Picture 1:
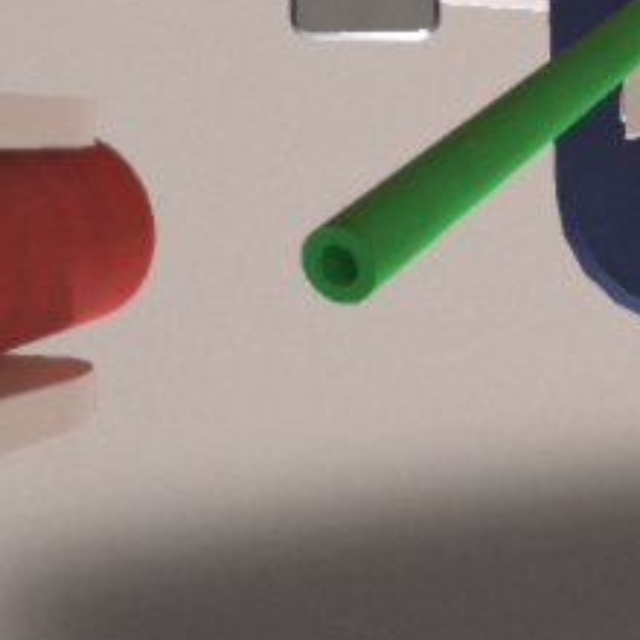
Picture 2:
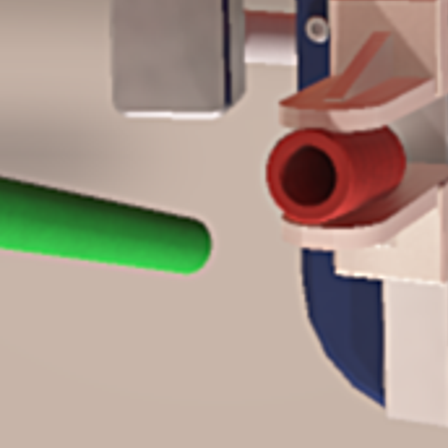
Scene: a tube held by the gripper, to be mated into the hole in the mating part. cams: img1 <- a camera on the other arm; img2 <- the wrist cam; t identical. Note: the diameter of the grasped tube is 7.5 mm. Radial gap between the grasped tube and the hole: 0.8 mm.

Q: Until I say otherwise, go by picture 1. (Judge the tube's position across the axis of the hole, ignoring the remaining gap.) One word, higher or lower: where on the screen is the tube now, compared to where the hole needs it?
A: lower

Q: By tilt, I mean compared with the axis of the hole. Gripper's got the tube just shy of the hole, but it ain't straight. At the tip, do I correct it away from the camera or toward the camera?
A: Toward

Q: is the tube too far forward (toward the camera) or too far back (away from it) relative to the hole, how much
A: too far forward, 5.5 mm

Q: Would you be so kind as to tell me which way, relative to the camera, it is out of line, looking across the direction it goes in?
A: Toward the camera

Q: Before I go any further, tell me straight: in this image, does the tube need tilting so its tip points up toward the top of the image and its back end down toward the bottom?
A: Yes

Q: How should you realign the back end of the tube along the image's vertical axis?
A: Tilt it down
